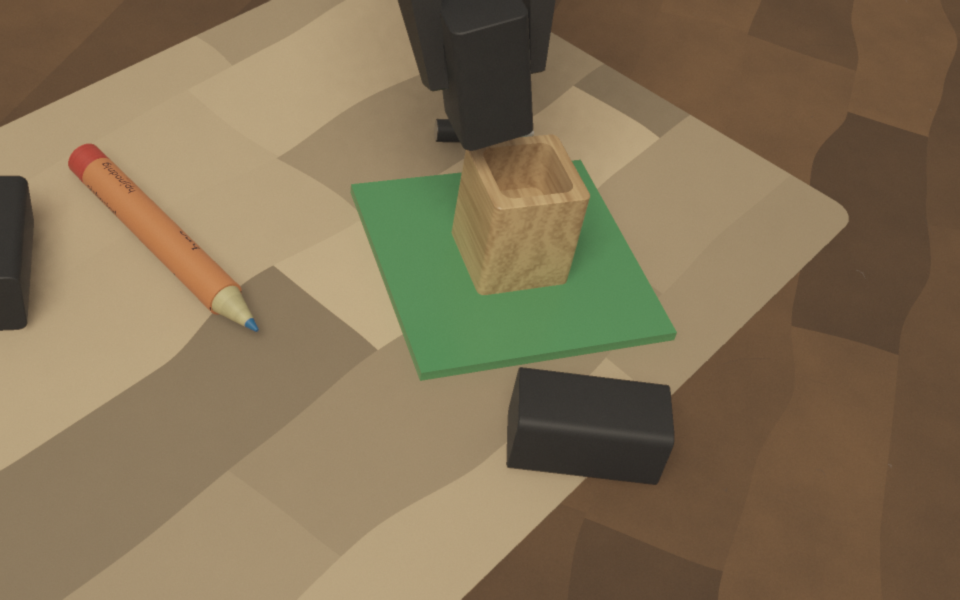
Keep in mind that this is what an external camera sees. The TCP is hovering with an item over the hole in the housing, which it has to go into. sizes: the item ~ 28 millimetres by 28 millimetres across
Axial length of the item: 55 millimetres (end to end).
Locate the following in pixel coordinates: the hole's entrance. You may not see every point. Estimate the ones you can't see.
[527, 169]
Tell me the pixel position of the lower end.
[488, 119]
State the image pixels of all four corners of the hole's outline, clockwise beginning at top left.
[479, 148], [550, 141], [576, 191], [504, 199]
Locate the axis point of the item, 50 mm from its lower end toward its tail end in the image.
[479, 13]
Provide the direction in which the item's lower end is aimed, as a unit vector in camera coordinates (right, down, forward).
[0.07, 0.63, 0.77]
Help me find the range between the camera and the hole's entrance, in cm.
48.8 cm
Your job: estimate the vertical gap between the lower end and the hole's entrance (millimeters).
18.2 mm
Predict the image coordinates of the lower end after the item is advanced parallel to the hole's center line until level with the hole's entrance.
[481, 156]
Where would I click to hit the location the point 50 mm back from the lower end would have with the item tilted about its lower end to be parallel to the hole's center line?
[509, 7]
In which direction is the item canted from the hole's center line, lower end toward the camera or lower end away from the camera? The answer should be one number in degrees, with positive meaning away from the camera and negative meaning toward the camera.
6
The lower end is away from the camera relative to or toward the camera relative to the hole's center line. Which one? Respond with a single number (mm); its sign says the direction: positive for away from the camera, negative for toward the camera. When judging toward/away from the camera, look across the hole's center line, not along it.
2.2
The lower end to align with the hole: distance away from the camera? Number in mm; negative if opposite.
-2.2
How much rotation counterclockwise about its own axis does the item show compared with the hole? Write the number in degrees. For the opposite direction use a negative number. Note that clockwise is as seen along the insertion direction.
1
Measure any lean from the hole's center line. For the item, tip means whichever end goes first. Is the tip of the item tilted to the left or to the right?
The tip is tilted to the right.
